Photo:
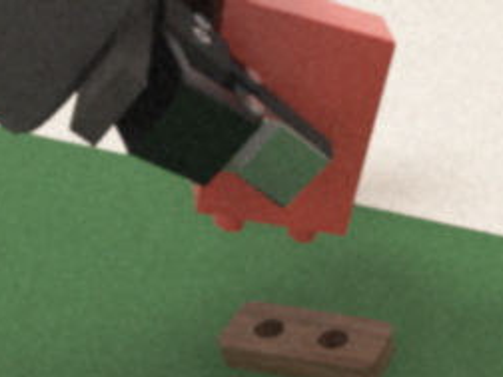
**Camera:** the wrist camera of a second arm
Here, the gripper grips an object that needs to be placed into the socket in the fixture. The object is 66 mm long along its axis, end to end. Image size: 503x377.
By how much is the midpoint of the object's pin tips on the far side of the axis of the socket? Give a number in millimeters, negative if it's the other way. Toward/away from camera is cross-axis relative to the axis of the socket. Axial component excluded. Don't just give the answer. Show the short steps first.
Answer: Bottom at [265, 230], socket at [301, 333]
Gap along the axis ≈ 26.5 mm
Pushed straight in, it lands at [282, 302]
Its miss has a component of 33.8 px further from the camera
Scale that way ≈ 1.91 px/mm
Offset = 33.8 / 1.91 = 17.7 mm
Final answer: 17.7

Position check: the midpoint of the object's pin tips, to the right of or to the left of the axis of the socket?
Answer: Left

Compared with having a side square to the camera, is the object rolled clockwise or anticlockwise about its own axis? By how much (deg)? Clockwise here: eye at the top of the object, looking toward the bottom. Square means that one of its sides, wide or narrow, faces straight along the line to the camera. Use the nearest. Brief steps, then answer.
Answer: Across its bottom, its midline runs from [214, 223] to [314, 238]
Square to the camera, that would run from [214, 217] to [314, 243]
So it's rolled about 12° anticlockwise
Final answer: Anticlockwise, 12 degrees

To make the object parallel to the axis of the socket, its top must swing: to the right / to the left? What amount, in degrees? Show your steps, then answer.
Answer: Bottom at [265, 230]
50 mm back along its center line: [297, 68]
If it were straight, that would be at [225, 61]
The difference has a component of 69.7 px to the right
At about 3.92 px/mm, that's 69.7 / 3.92 = 17.8 mm
Its top leans asin(17.8 / 50) = 21° that way, so its bottom points to the left
Final answer: Left, 21 degrees

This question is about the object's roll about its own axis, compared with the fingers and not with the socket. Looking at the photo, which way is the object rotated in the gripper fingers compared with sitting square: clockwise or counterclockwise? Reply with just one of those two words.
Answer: counterclockwise

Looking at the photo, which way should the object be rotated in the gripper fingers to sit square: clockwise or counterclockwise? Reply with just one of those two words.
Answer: clockwise

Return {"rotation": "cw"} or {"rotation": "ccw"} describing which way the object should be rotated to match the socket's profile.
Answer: {"rotation": "cw"}

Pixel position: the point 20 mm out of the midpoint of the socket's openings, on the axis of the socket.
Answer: [288, 280]
